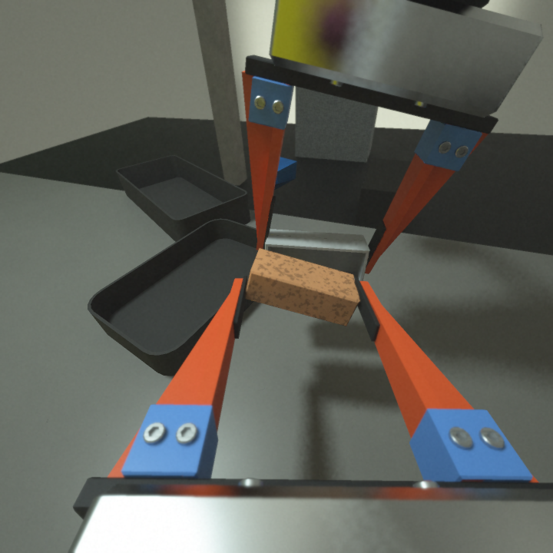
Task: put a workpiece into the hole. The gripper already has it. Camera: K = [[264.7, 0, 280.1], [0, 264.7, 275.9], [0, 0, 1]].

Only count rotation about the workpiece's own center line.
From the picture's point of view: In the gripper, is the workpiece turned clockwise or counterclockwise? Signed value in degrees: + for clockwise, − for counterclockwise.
13
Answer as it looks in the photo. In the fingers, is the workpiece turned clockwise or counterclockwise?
Clockwise
